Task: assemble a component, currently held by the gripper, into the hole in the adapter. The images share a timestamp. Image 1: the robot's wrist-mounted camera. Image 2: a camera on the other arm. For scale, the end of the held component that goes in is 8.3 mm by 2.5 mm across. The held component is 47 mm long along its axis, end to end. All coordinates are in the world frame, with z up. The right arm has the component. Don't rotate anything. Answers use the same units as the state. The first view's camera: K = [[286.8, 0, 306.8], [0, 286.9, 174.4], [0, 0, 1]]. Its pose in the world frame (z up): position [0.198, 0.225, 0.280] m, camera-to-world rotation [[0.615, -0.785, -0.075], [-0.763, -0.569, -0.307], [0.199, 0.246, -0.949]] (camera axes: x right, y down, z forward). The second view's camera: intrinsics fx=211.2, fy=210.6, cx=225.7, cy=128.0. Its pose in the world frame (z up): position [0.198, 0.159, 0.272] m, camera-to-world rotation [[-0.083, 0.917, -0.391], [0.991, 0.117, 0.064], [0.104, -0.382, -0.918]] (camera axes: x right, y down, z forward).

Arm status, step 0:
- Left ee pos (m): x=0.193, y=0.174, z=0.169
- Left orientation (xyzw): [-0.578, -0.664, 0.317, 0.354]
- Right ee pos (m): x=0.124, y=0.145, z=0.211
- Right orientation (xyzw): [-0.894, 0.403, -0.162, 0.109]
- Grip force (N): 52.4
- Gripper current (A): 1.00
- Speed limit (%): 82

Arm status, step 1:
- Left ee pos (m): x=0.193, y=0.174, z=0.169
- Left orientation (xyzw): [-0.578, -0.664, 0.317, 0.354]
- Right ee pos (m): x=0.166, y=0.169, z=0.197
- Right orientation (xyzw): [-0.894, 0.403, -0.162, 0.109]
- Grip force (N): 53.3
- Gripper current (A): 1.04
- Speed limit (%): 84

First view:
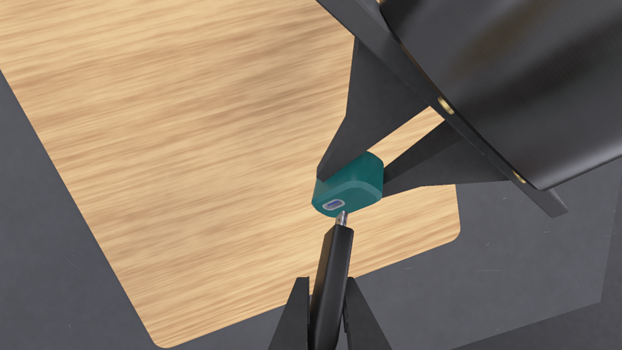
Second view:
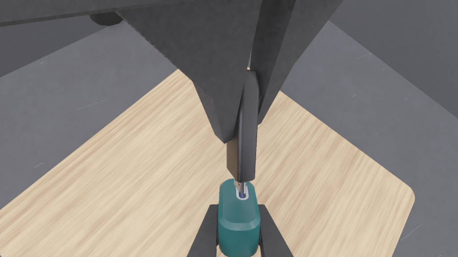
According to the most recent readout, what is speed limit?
84%
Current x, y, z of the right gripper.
x=0.166, y=0.169, z=0.197
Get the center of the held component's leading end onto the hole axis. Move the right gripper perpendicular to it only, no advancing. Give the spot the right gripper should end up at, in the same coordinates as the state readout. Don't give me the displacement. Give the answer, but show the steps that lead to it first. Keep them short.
Now at x=0.166, y=0.169, z=0.197
Move by x=-0.003, y=0.001, z=-0.003
x: 0.166 - 0.003 = 0.163
y: 0.169 + 0.001 = 0.170
z: 0.197 - 0.003 = 0.194
Final answer: x=0.163, y=0.170, z=0.194
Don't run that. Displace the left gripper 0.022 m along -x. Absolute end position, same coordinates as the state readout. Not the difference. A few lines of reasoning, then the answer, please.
Now at x=0.193, y=0.174, z=0.169
Move by x=-0.022, y=0.000, z=0.000
x: 0.193 - 0.022 = 0.171
y: 0.174 + 0.000 = 0.174
z: 0.169 + 0.000 = 0.169
Final answer: x=0.171, y=0.174, z=0.169
